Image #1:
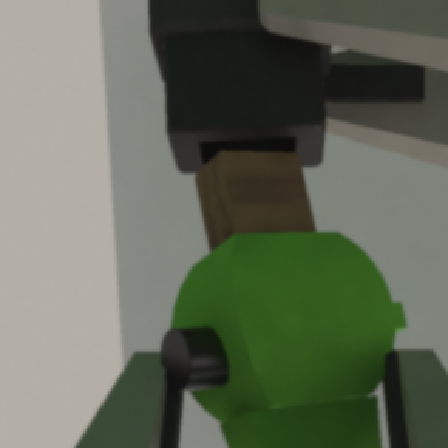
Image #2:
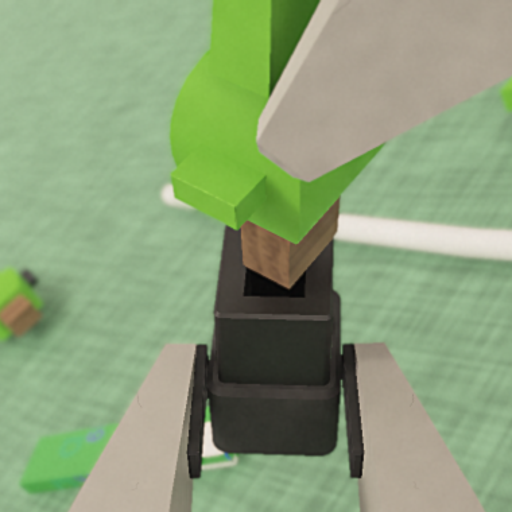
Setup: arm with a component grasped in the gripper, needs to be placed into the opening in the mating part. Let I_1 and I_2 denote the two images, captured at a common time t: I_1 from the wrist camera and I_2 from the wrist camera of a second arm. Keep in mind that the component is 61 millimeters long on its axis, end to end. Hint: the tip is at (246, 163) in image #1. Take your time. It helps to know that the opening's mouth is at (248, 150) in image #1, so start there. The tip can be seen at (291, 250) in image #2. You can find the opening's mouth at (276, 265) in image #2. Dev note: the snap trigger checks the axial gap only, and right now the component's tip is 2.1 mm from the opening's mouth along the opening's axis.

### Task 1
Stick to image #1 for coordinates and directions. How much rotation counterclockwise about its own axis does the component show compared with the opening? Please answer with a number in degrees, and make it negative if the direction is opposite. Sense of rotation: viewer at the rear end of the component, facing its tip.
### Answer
-32

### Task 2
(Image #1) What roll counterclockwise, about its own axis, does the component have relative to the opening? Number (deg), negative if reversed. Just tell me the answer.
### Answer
-32

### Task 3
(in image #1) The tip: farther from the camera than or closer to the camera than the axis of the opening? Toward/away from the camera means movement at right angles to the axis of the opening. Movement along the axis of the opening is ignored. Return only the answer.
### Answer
closer

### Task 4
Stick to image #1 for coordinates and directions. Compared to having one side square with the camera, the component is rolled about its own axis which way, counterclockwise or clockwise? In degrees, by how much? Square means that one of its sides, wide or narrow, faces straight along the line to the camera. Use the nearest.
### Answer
34° clockwise

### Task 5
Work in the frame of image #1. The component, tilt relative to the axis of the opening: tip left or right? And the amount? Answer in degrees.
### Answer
9° left

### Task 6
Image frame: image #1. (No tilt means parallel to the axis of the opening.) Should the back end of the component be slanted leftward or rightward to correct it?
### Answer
It should be slanted leftward.

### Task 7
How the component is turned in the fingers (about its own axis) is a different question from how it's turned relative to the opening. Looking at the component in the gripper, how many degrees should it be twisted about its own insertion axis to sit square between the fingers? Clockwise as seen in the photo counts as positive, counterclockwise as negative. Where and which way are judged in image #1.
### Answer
-32°
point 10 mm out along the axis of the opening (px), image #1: (252, 234)
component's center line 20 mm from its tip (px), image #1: (283, 332)
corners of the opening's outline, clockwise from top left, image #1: (198, 141), (296, 136), (295, 159), (202, 164)
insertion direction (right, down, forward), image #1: [-0.05, -0.99, 0.15]
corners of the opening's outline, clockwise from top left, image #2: (249, 236), (307, 237), (305, 297), (243, 296)
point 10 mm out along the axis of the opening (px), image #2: (275, 195)
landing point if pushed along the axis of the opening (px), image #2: (291, 264)
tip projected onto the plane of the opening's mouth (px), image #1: (245, 145)

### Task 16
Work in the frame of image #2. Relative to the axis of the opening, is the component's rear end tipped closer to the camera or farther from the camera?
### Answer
closer

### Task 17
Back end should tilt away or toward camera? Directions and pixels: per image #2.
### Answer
away
